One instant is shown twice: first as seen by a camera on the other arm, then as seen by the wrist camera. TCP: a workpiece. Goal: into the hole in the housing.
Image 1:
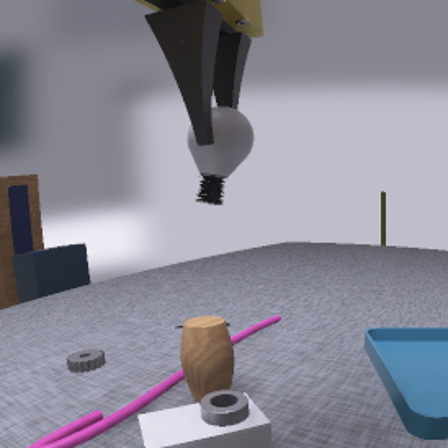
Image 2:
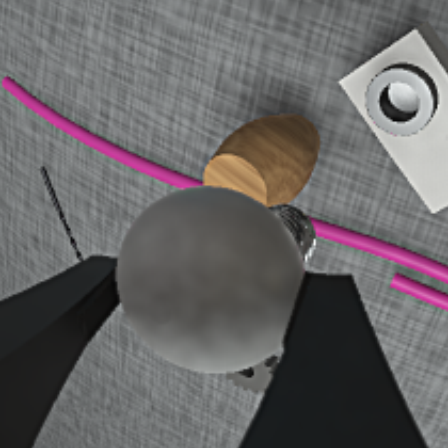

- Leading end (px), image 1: [209, 203]
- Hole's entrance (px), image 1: [223, 400]
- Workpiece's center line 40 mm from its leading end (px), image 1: [226, 108]
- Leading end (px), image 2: [286, 234]
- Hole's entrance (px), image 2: [399, 102]
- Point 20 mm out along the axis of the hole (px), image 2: [382, 121]
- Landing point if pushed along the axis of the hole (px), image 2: [402, 102]
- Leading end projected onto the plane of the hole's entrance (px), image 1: [223, 401]
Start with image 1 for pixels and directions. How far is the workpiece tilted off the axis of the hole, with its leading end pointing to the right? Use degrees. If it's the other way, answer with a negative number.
-12.4
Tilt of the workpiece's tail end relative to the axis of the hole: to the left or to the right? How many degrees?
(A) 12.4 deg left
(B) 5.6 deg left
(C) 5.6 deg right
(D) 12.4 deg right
D
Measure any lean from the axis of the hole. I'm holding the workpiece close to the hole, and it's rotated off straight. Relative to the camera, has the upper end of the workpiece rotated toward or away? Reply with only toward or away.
toward
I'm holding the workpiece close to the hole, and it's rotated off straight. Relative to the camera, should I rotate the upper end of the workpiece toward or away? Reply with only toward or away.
away
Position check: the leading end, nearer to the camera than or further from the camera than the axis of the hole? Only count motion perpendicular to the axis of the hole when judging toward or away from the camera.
Nearer
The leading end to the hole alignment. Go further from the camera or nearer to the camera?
Further
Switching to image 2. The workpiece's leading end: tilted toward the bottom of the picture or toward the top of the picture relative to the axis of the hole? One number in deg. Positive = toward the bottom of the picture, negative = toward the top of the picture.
13.8
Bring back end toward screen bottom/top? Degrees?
Toward screen bottom, 13.8°
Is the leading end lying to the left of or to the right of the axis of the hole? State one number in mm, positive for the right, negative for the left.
1.1
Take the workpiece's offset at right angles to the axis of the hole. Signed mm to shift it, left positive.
1.1 mm
